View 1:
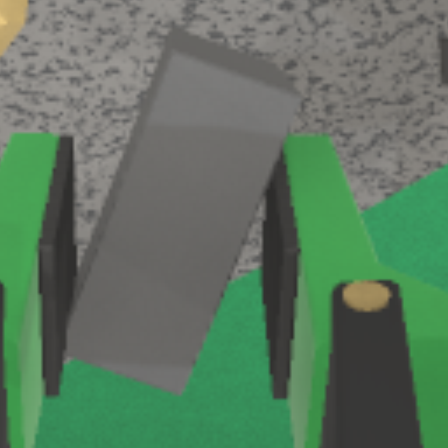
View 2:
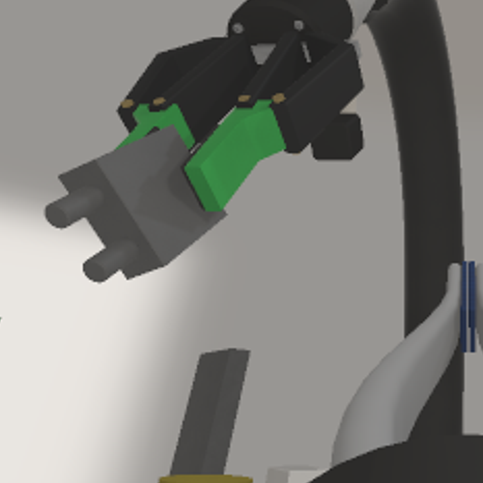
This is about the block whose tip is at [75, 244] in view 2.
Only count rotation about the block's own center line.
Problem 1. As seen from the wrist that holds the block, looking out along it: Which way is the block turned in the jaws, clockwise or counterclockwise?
Clockwise
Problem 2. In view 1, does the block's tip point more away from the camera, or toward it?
Away
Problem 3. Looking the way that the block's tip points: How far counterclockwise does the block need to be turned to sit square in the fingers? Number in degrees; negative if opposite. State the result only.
20
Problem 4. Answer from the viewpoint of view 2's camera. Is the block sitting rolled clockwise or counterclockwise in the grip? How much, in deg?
Counterclockwise, 20°
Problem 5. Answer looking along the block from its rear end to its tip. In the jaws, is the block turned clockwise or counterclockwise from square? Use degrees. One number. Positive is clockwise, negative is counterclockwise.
20
